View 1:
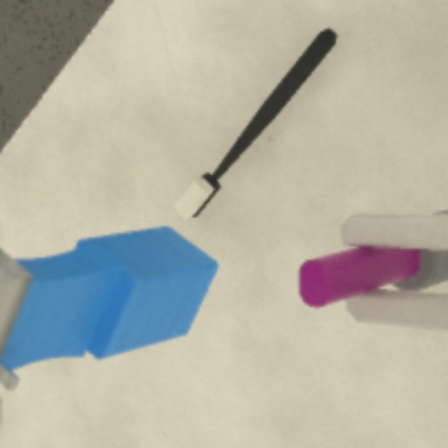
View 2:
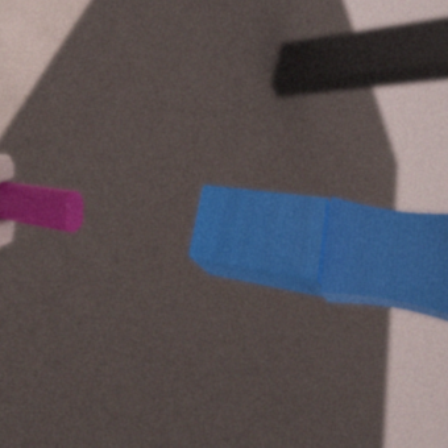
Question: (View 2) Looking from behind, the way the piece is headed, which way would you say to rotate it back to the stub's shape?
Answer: Counterclockwise.

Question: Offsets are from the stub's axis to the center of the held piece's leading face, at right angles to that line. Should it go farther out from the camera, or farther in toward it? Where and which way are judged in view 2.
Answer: Farther in toward the camera, 11.4 mm.

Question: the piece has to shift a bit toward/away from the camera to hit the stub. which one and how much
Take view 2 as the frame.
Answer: toward, 11.4 mm

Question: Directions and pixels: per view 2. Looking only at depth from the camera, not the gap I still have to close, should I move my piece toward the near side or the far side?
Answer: Toward the near side.

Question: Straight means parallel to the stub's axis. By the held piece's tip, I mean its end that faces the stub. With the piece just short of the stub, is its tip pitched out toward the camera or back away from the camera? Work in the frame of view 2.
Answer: Out toward the camera

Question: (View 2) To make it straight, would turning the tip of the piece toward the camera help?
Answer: No
